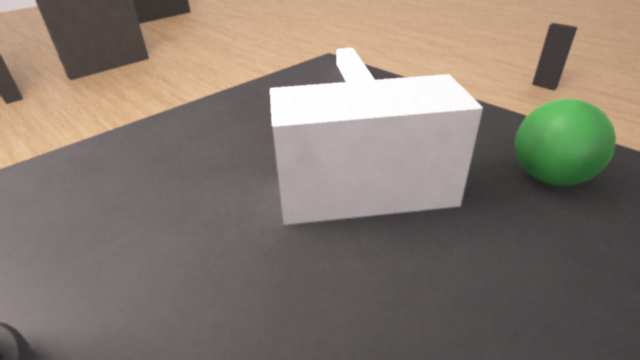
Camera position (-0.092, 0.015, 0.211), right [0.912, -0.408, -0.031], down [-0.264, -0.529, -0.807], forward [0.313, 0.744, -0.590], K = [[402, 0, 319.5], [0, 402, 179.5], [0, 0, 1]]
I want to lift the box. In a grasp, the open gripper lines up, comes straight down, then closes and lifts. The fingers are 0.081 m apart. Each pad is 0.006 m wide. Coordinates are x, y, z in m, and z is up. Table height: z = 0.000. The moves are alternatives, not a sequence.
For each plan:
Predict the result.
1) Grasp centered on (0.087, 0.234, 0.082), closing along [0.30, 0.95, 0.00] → It's held firmly, and lifts cleanly.
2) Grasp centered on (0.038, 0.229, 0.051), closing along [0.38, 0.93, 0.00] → A finger hits the box on the way in.
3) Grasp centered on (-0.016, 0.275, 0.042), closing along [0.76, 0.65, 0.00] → It slips out as the fingers close.
